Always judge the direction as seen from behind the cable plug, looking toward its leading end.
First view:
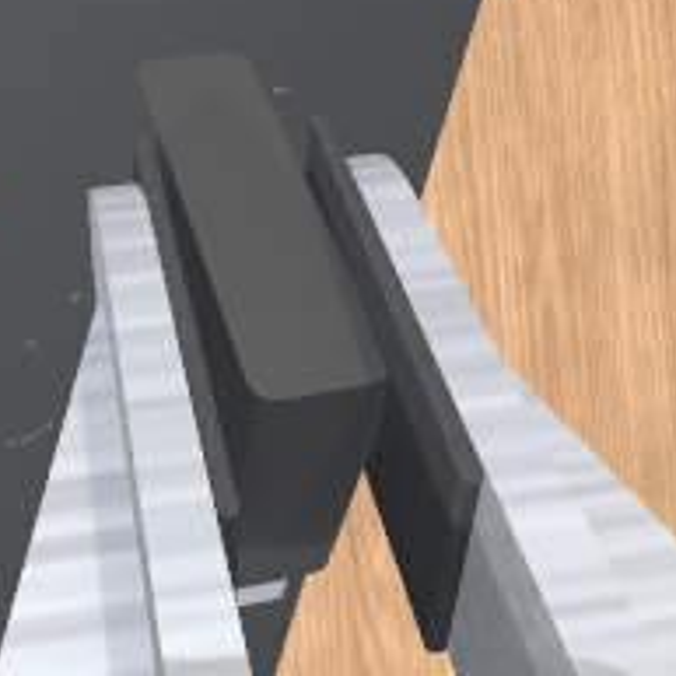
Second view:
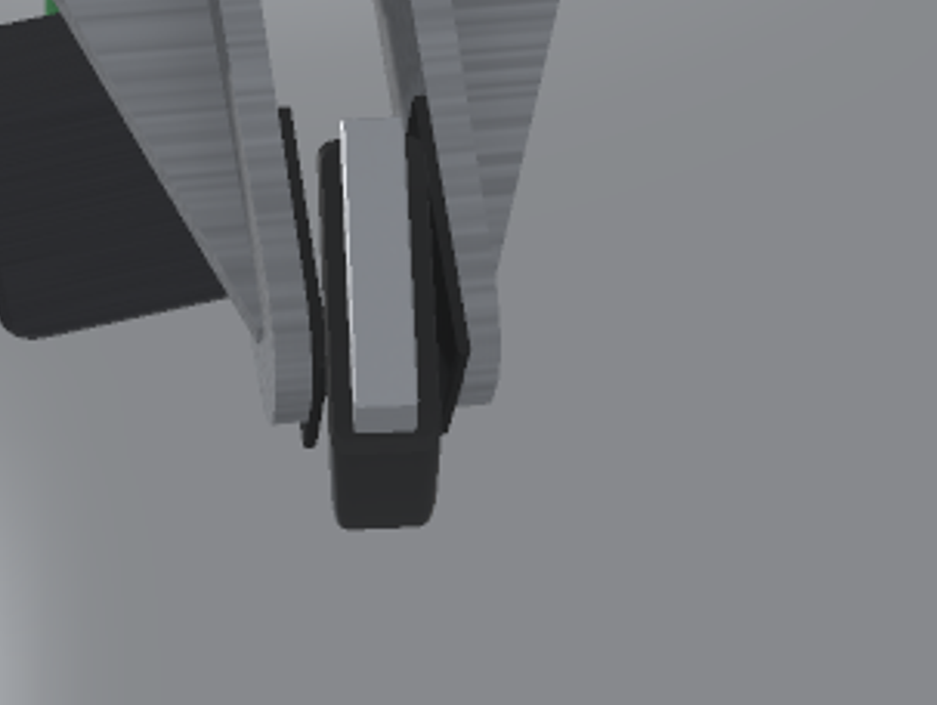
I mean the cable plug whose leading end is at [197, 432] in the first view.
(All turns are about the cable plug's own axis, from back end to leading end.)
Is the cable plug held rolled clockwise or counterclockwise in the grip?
Counterclockwise
